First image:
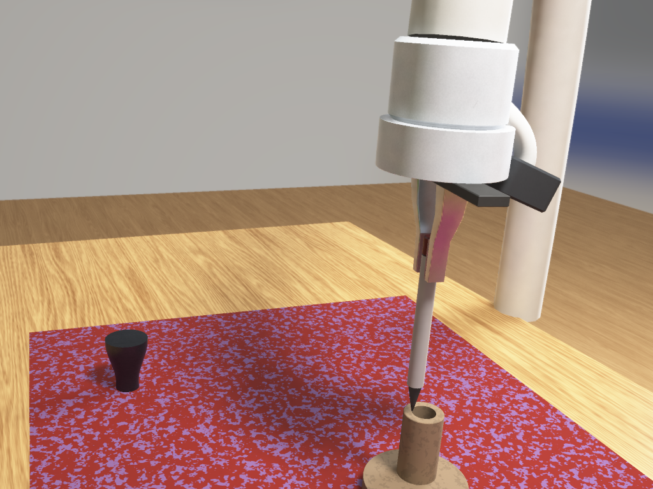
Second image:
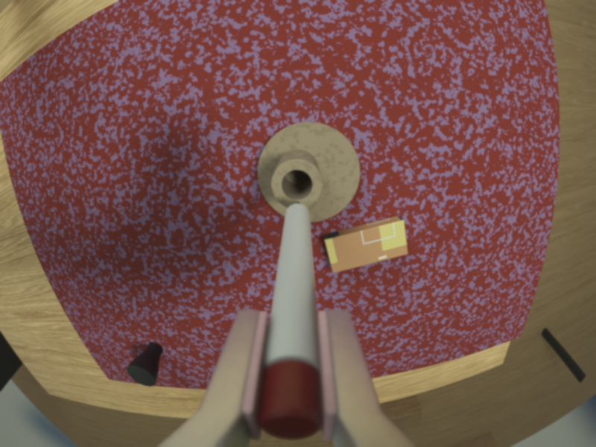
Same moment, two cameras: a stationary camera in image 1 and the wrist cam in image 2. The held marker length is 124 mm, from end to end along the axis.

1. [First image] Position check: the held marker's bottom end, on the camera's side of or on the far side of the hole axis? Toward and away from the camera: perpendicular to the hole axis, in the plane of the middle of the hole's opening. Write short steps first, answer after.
The first image: leading end at (412, 410), hole at (423, 412)
The second image: leading end at (297, 202), hole at (297, 184)
Let g be the gap along the axis, d the offset away from the first image's camera, and s the offset to the right in the first image
s ≈ -8.0 mm
In the first image it looks -0.2 mm out along the axis: 0.86 g + 0.51 d = -0.2
In the second image it looks 1.0 mm across the axis (right is positive): -0.93 d + 0.37 s = 1.0
Solving: g = 2.3 mm, d = -4.3 mm
Answer: Camera's side
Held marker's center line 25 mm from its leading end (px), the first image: (416, 377)
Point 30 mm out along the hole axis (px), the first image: (428, 372)
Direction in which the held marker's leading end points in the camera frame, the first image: [-0.07, 0.95, 0.30]
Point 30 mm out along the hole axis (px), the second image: (296, 201)
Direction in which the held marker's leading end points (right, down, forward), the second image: [0.01, -0.36, 0.93]
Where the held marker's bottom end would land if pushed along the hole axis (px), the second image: (297, 201)
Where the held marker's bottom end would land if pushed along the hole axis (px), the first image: (411, 413)
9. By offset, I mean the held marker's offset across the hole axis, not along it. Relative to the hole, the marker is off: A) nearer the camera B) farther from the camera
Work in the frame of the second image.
B
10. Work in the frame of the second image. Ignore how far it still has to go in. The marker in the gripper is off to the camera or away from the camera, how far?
Away from the camera, 9.0 mm.
